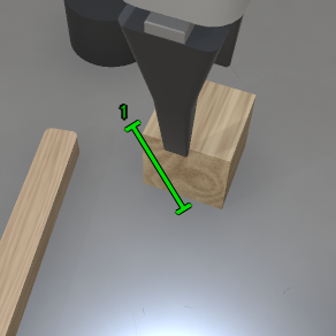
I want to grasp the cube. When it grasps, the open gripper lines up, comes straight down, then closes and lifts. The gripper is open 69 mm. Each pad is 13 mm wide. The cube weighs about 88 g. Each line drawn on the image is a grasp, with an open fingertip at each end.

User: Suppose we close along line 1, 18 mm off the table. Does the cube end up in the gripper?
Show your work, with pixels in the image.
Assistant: Open fingertips: (132, 126) and (183, 208)
Way in: clear.
The fingers overlap it by 35 mm from their tips.
They meet a corner or a slope.
That's too steep for friction to hold.
Answer: No
